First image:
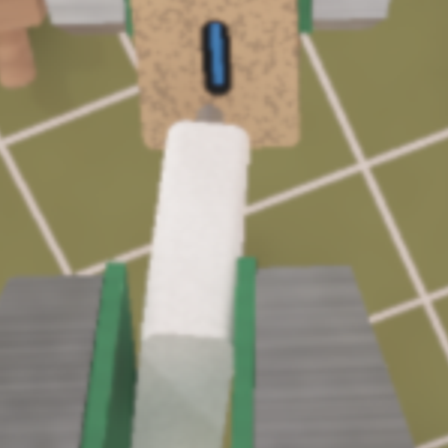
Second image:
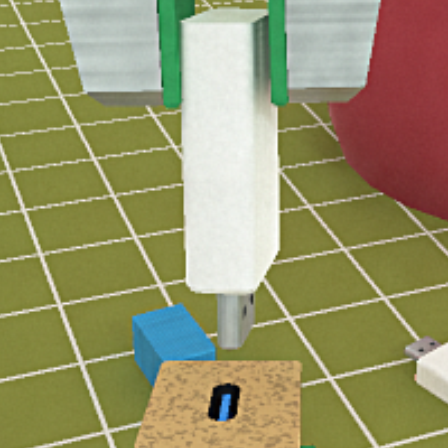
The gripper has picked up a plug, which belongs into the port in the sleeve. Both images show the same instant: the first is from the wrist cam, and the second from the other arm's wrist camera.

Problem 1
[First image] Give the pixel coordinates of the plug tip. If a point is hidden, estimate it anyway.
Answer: (207, 139)

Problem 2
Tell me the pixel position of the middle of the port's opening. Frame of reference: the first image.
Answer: (216, 58)

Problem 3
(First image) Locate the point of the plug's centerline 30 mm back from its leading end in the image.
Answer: (183, 381)

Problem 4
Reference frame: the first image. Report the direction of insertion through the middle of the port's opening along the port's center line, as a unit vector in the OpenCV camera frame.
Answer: [-0.02, -0.49, 0.87]

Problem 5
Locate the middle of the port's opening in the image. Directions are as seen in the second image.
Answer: (224, 401)

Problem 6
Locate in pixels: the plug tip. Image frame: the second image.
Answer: (236, 335)

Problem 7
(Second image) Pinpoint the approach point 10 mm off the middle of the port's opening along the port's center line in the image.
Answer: (222, 306)

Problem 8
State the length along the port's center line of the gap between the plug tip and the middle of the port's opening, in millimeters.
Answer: 4.6 mm

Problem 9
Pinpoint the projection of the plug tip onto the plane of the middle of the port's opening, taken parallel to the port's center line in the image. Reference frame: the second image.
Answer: (237, 377)

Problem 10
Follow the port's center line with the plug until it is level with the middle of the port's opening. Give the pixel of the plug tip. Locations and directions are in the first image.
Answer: (210, 110)

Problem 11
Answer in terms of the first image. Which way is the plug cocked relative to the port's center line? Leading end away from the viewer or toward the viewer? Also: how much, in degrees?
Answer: 0.0°

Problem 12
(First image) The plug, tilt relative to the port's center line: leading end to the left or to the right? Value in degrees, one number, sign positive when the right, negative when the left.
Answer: 0.0

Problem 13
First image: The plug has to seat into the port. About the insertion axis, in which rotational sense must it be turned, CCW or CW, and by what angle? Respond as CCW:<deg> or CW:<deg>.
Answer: CCW:8.2

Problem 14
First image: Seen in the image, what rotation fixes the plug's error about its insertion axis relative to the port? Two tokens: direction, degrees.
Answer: anticlockwise 8.2

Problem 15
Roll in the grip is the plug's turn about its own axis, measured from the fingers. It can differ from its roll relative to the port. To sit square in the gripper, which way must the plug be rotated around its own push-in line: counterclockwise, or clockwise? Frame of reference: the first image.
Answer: It must be rotated counterclockwise, by 8.2 degrees.

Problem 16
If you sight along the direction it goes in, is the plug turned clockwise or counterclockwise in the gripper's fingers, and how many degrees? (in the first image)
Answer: Clockwise, 8.2 degrees

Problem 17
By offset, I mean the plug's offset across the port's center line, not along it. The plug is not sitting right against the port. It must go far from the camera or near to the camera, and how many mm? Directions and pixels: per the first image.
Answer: Near to the camera, by 6.0 mm.

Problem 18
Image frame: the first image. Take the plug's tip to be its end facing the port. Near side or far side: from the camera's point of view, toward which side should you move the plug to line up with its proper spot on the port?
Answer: Near side

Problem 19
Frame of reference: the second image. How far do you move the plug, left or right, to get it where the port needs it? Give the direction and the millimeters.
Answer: 1.4 mm left
